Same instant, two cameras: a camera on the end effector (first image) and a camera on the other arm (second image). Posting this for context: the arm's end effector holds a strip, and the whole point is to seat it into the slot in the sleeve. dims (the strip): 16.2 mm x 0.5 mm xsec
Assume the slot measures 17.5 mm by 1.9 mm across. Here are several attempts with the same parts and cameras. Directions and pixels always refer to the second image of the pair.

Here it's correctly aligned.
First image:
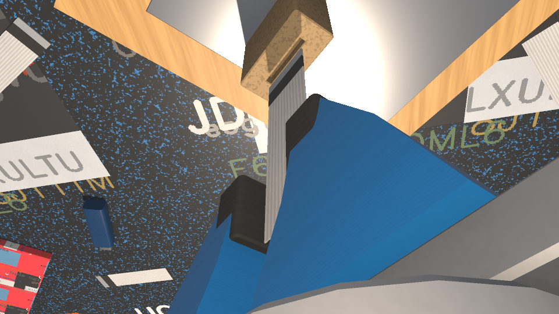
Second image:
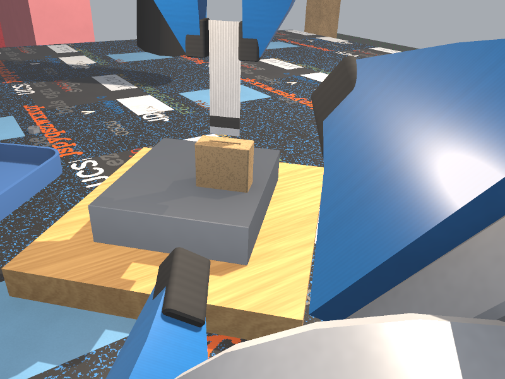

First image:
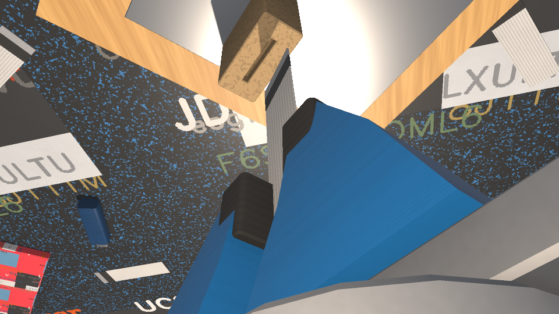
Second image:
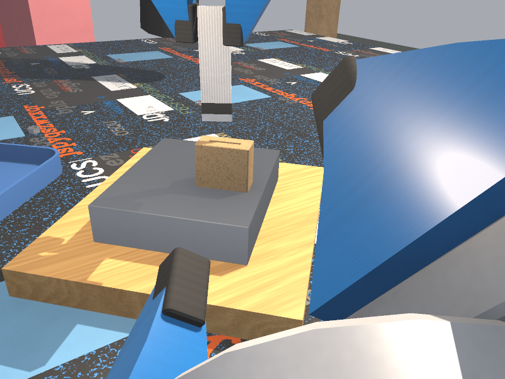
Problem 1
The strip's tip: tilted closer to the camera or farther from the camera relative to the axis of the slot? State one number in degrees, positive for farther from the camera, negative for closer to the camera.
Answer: 0
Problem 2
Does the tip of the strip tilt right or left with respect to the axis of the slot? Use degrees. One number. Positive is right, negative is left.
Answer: 1
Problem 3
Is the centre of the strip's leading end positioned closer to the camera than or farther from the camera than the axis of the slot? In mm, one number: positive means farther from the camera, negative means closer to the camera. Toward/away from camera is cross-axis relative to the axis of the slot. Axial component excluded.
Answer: 4.1
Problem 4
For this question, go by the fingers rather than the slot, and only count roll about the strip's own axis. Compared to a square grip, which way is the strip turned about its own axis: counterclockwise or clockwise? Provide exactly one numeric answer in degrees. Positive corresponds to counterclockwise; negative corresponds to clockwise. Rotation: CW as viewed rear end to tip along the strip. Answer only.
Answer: 11
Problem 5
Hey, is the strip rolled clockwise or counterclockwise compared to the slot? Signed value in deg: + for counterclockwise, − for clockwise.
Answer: 9
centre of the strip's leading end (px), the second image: (217, 121)
